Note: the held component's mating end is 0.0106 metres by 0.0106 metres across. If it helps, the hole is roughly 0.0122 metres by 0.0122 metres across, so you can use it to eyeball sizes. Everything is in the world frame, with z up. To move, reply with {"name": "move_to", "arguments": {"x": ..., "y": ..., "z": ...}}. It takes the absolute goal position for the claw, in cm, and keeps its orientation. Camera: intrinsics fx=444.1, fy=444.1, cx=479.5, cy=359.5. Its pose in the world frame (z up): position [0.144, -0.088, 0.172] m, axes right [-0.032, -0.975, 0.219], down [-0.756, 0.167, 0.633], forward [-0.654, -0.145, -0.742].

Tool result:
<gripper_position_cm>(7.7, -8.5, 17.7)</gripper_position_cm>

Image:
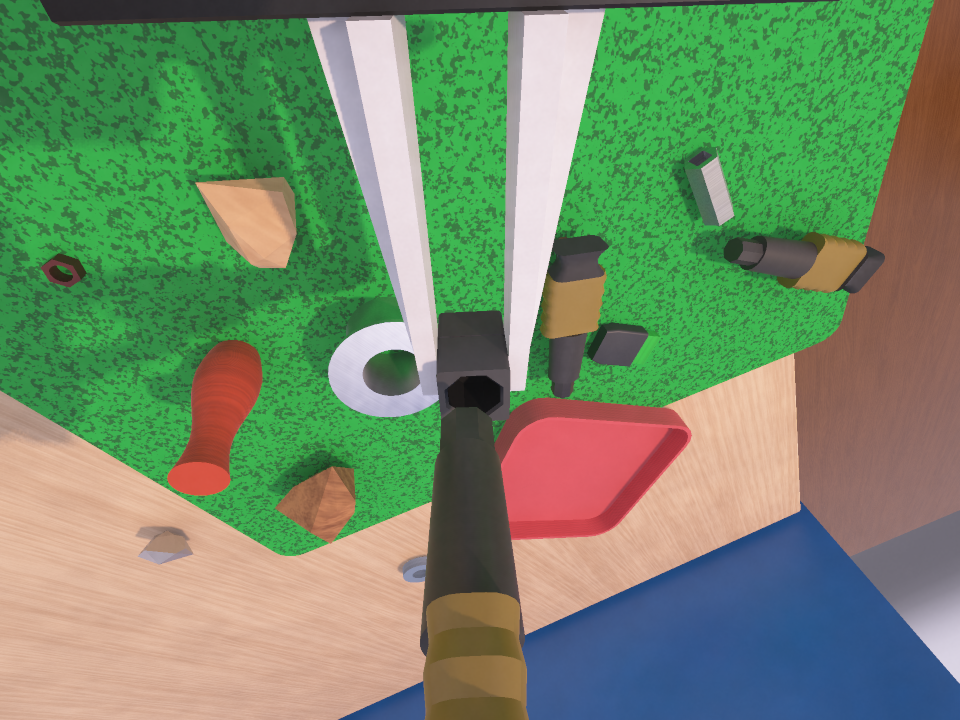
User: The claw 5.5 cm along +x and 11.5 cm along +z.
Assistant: {"name": "move_to", "arguments": {"x": 13.2, "y": -8.5, "z": 29.2}}
